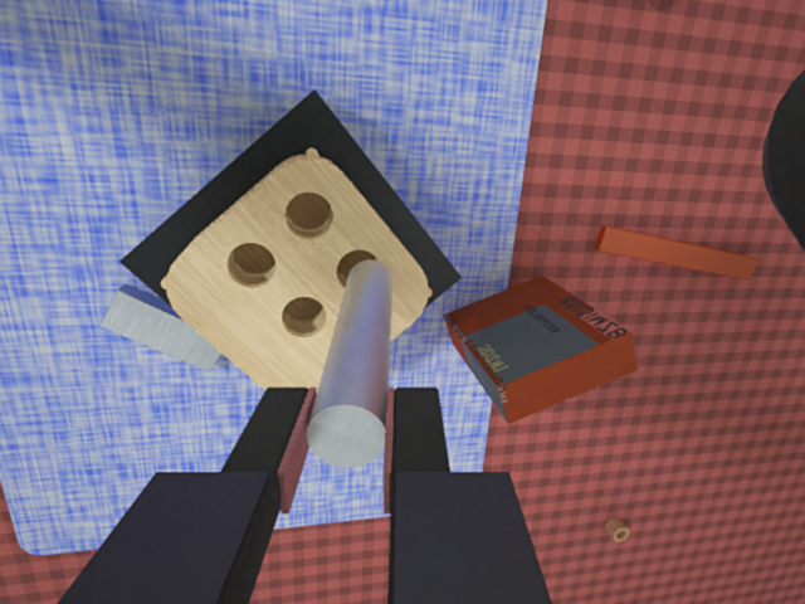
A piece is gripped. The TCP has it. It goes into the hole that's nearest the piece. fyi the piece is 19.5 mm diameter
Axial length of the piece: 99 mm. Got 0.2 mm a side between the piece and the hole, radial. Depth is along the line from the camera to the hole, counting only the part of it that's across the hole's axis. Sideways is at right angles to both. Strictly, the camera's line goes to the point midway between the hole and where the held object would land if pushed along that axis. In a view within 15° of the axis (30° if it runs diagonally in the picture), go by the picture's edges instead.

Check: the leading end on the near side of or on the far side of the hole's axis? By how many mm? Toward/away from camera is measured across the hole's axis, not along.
Far side, 3.6 mm

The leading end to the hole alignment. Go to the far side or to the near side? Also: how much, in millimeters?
Near side, 3.6 mm

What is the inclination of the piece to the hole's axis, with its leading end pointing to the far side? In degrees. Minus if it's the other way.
0
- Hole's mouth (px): (358, 271)
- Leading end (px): (370, 281)
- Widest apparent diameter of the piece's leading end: 45 px
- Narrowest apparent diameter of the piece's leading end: 41 px
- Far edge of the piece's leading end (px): (378, 300)
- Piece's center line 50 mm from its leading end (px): (361, 338)
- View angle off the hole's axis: 18 degrees
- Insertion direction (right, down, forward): [-0.20, -0.35, 0.92]
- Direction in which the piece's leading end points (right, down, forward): [0.00, -0.42, 0.91]
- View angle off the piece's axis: 23 degrees
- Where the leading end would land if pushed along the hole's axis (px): (368, 276)
